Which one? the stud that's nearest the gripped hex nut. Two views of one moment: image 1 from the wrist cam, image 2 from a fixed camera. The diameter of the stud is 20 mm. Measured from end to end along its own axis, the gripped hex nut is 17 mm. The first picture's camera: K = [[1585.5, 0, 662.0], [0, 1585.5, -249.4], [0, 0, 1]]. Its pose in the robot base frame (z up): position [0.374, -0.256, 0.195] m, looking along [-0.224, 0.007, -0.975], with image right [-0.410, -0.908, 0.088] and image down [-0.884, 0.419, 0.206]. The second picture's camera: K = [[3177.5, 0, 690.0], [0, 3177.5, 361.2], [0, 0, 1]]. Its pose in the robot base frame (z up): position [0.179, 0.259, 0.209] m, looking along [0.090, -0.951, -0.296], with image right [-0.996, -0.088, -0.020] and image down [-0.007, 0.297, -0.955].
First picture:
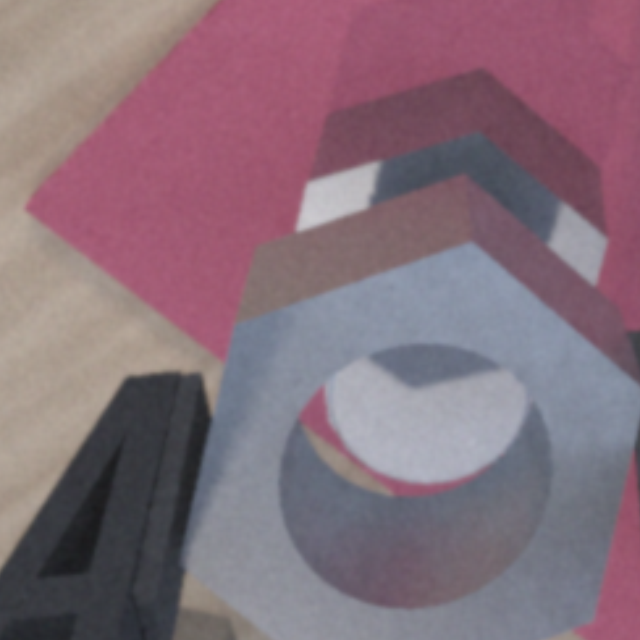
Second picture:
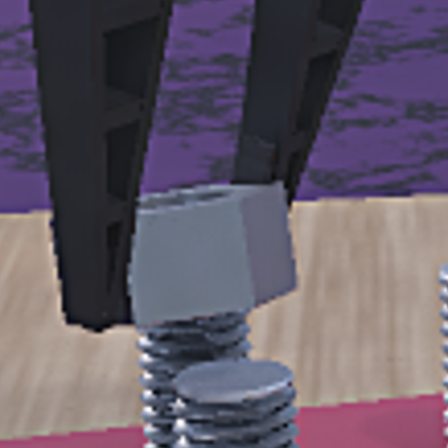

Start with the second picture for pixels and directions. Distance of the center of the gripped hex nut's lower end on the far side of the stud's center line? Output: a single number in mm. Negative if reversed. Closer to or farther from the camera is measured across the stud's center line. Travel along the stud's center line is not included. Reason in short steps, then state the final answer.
The second picture: leading end at (183, 307), stud at (232, 375)
The first picture: leading end at (417, 379), stud at (430, 397)
Let g be the gap along the axis, d the offset away from the second picture's camera, and s the offset to the right in the second picture
s ≈ -6.9 mm
In the second picture it looks 11.2 mm out along the axis: 0.96 g + 0.29 d = 11.2
In the first picture it looks -1.4 mm out along the axis: 0.56 g - 0.59 d + 0.59 s = -1.4
Solving: g = 10.1 mm, d = 5.1 mm
Answer: 5.1
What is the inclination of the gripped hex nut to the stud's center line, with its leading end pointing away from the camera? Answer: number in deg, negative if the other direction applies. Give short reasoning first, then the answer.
If it were straight, the gripped hex nut would be seen about 74° from end-on
It's seen about 83° from end-on
Its rear end leans 83 - 74 = 9° further from the camera, so its leading end points nearer to the camera
Answer: -9
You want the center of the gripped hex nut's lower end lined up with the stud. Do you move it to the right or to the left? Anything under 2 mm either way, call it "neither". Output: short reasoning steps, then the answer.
Leading end at (183, 307), stud at (232, 375)
Gap along the axis ≈ 10.1 mm
Pushed straight on, it lands at (187, 368)
Its miss has a component of 44.3 px to the left
Scale that way ≈ 6.4 px/mm
Offset = 44.3 / 6.4 = 6.9 mm
Answer: Right
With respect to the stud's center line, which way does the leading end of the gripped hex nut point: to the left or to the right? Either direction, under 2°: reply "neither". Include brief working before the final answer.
Leading end at (183, 307)
10 mm back along its center line: (174, 245)
If it were straight, that would be at (179, 246)
The difference has a component of 5.2 px to the left
At about 6.45 px/mm, that's 5.2 / 6.45 = 0.8 mm
Its rear end leans asin(0.8 / 10) = 5° that way, so its leading end points to the right
Answer: Right
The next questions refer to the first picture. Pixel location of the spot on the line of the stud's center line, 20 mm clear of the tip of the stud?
(416, 544)
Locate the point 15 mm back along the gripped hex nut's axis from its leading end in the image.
(417, 463)
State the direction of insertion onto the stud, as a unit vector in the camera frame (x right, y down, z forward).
[-0.09, -0.21, 0.97]
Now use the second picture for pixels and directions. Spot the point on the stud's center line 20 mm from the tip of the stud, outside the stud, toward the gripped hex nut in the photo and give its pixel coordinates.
(224, 252)
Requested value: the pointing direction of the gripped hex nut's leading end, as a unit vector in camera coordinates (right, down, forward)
[0.12, 0.98, 0.16]
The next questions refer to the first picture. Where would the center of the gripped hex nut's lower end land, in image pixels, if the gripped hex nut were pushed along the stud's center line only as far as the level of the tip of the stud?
(424, 315)
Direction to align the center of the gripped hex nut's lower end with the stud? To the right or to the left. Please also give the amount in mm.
Right, 1.3 mm
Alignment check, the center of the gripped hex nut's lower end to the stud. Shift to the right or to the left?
Right
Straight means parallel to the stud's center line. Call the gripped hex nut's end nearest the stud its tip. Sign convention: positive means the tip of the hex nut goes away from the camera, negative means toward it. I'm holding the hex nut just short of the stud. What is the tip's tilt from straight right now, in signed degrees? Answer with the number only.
10
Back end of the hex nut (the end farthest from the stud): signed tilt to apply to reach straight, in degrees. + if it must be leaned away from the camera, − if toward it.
10°
